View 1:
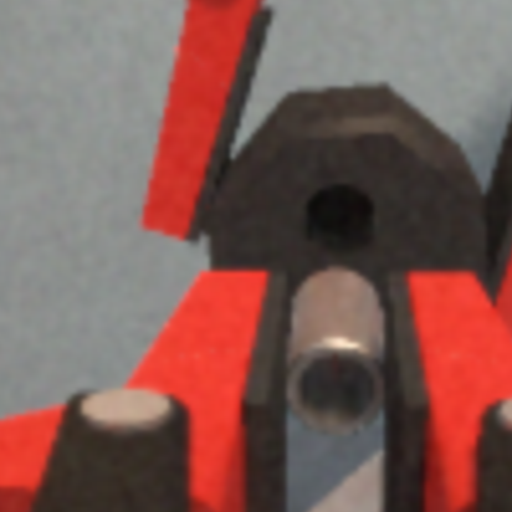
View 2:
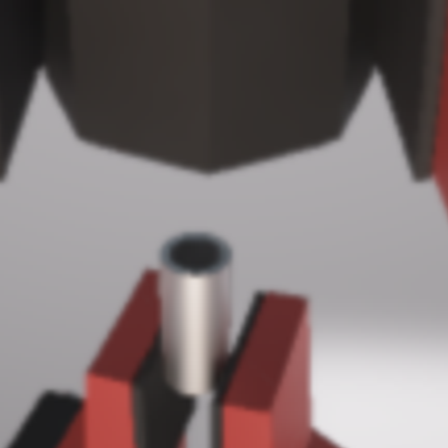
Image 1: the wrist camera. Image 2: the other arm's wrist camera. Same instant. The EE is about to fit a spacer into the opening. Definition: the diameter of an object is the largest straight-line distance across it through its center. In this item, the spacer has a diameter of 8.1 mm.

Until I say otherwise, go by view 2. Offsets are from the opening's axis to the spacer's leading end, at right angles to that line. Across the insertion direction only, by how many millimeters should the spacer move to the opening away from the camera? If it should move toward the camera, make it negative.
-3 mm
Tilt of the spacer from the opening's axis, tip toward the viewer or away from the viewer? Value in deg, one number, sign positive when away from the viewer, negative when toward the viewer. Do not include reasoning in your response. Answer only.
0
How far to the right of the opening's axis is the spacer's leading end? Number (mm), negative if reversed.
1
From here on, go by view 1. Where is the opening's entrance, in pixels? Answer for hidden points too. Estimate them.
(340, 221)
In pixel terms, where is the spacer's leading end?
(336, 310)
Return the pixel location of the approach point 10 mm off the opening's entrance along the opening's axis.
(339, 244)
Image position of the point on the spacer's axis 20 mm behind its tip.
(335, 388)
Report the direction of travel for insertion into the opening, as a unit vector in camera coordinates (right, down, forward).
[0.01, -0.13, 0.99]
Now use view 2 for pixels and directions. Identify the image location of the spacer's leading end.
(195, 253)
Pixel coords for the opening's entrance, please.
(186, 110)
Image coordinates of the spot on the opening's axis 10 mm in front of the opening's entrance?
(187, 190)
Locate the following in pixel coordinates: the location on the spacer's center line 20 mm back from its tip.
(196, 370)
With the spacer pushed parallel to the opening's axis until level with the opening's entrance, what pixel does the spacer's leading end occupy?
(194, 93)
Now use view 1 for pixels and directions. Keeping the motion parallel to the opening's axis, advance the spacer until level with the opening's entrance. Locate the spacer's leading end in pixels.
(337, 250)
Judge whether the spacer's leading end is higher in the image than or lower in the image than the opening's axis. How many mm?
Lower, 3 mm
